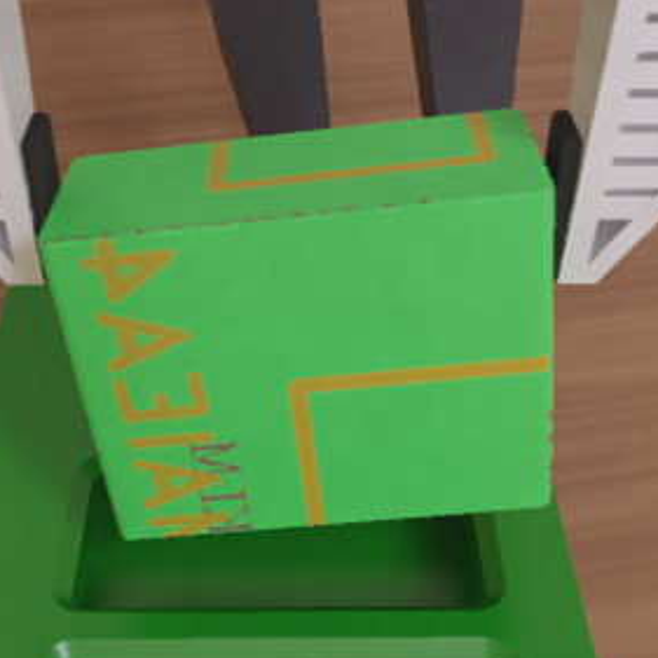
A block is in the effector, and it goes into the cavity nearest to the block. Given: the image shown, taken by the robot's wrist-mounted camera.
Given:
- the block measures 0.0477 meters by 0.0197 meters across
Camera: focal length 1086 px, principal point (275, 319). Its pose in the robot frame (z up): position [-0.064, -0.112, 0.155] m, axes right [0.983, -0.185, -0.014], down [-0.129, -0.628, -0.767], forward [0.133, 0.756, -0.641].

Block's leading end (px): (330, 465)
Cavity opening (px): (278, 526)
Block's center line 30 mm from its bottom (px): (300, 240)
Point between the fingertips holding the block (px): (299, 266)
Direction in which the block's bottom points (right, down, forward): [0.13, 0.83, 0.54]
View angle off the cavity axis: 39°
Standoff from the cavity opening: 9.4 mm
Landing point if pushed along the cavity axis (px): (329, 517)
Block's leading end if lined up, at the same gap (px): (277, 473)

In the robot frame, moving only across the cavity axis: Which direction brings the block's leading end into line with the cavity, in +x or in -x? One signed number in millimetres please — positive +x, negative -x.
-6.3

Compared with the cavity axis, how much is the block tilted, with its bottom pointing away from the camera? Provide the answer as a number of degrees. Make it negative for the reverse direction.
-7

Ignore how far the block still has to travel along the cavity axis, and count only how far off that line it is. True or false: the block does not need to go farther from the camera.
True

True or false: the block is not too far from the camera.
False

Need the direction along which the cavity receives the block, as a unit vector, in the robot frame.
[0.00, 0.00, -1.00]

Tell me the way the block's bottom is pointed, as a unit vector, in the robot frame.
[0.09, -0.14, -0.99]

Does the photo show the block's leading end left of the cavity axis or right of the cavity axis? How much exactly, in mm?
Right, 6.2 mm

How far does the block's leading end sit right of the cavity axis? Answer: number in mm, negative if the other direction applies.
6.2

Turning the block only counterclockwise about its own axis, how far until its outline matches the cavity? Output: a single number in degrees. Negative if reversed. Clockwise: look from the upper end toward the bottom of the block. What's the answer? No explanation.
1

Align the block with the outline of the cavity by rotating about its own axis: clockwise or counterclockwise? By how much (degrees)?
Counterclockwise, 1°

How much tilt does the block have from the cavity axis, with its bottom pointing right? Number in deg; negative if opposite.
7

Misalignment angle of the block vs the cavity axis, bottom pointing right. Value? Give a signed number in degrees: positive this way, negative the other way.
7
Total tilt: 10°
